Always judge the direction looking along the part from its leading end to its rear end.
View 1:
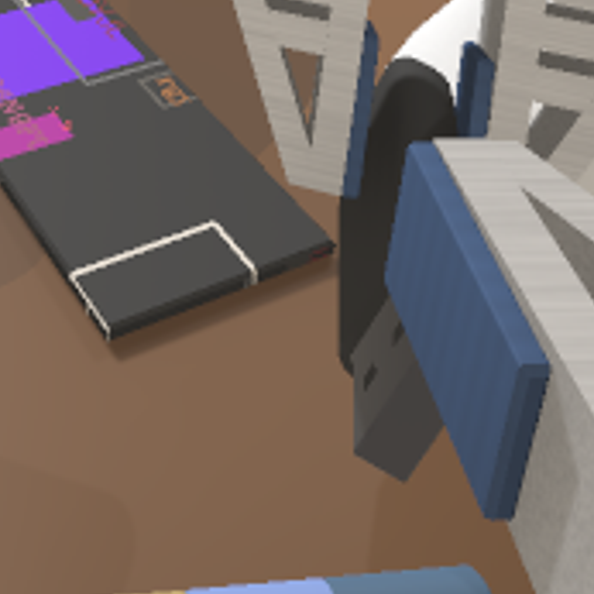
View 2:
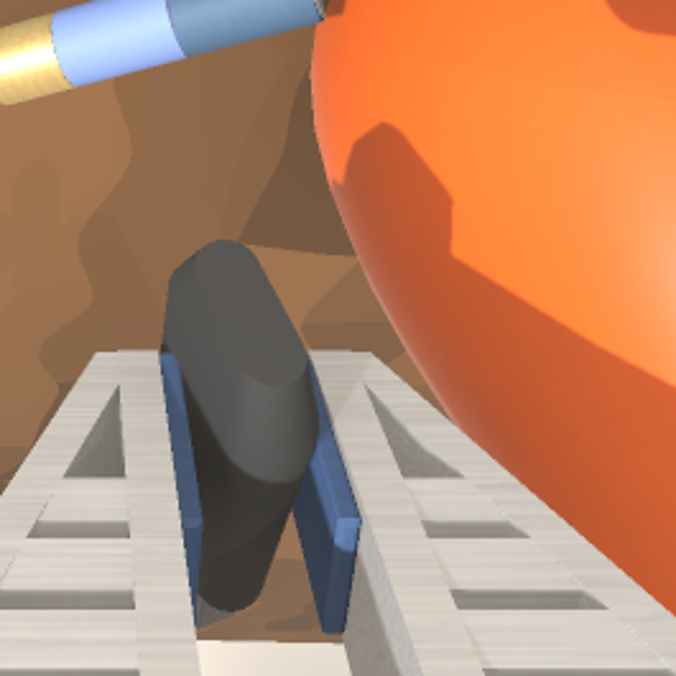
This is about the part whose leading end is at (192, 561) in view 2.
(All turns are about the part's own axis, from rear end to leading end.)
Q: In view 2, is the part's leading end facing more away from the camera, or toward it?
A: Away

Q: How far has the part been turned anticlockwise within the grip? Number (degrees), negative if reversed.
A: -18

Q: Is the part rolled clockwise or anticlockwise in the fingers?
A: Clockwise
